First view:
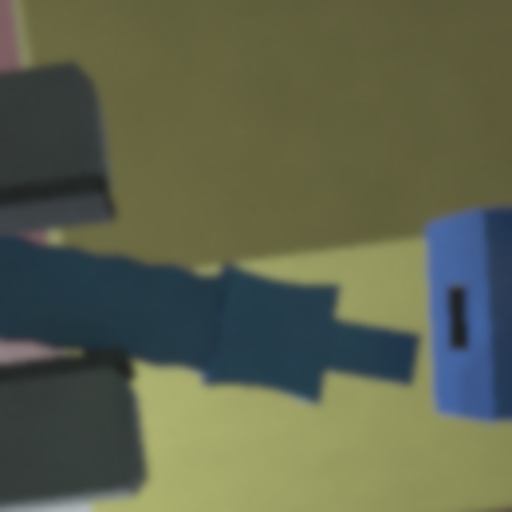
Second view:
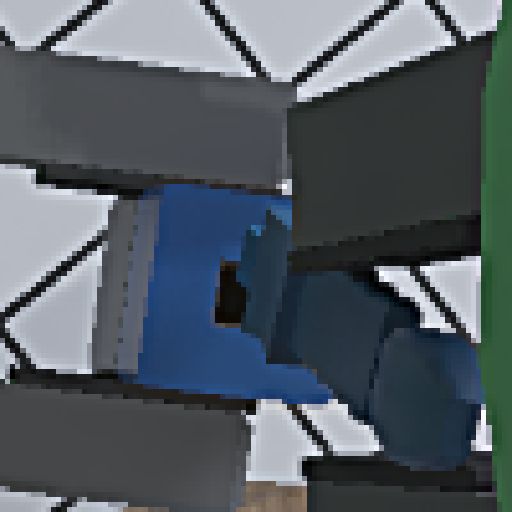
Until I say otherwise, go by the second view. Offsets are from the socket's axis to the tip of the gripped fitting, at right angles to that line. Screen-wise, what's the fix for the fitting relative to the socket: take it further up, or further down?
Take it further down on the screen.
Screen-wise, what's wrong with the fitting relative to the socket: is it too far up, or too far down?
It's too far up on the screen.
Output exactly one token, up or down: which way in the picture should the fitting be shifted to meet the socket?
down
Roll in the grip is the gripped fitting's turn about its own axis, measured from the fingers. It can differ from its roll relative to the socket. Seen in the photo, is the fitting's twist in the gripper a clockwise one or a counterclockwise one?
It's a clockwise twist.
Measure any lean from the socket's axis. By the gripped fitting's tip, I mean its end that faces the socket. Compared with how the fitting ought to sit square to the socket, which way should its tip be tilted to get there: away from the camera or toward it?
Toward it
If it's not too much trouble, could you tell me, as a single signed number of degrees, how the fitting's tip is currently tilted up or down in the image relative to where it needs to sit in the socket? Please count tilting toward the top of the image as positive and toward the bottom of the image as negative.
+12°
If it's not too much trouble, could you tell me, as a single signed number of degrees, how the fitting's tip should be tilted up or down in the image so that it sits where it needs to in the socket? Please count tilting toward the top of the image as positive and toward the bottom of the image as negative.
-12°
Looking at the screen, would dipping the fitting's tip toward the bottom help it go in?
Yes
